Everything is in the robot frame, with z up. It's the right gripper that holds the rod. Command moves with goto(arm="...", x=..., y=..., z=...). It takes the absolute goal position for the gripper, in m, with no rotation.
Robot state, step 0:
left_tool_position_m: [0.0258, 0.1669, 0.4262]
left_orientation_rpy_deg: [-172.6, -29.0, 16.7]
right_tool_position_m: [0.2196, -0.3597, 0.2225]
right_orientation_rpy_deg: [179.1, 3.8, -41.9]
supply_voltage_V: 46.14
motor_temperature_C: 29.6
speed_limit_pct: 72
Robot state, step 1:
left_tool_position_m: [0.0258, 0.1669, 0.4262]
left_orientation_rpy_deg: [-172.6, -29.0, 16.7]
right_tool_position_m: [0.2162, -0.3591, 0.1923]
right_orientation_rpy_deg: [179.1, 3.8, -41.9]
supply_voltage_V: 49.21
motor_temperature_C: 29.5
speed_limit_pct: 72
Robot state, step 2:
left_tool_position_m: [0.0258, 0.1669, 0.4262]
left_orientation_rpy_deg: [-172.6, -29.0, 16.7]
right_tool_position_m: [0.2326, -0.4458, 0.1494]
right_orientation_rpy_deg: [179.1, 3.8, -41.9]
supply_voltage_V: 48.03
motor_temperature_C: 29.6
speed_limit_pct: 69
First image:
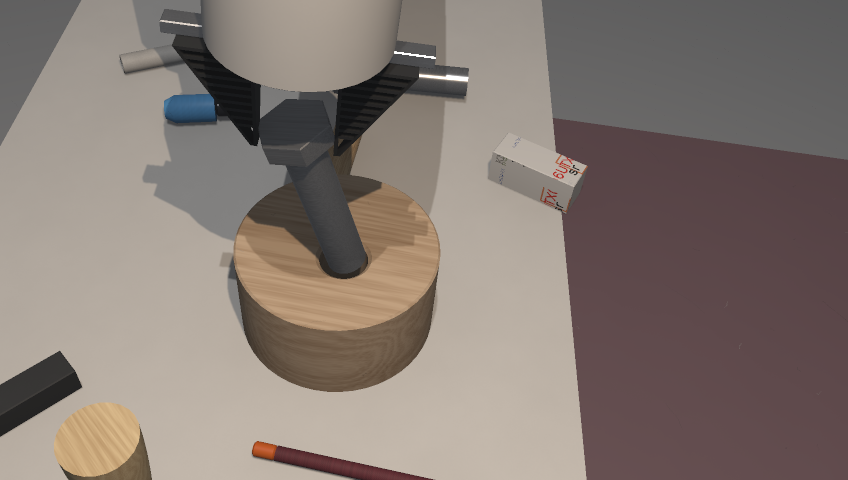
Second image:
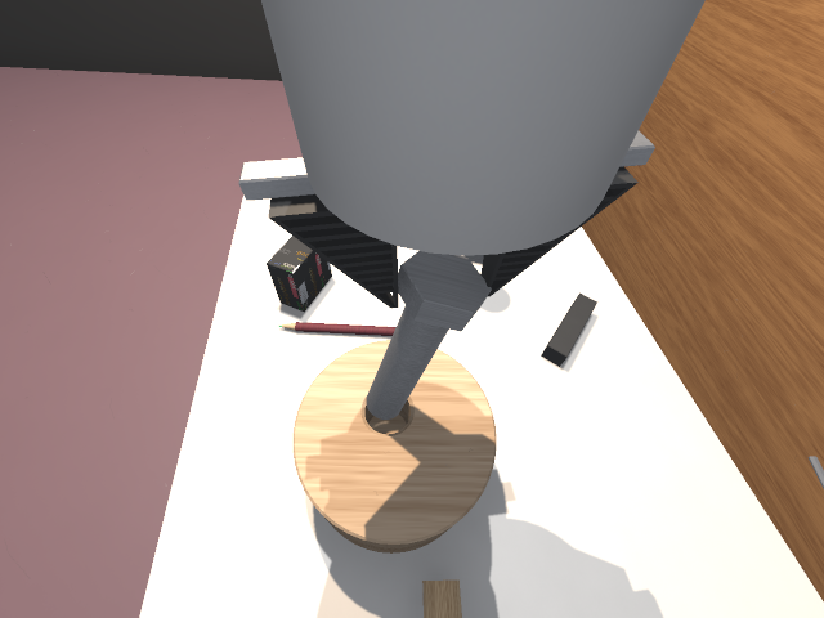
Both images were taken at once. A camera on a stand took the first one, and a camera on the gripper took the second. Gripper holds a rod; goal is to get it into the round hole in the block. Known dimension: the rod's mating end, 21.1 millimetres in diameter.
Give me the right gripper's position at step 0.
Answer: [0.2196, -0.3597, 0.2225]
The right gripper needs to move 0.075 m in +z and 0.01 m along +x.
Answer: goto(arm="right", x=0.2426, y=-0.4458, z=0.2244)
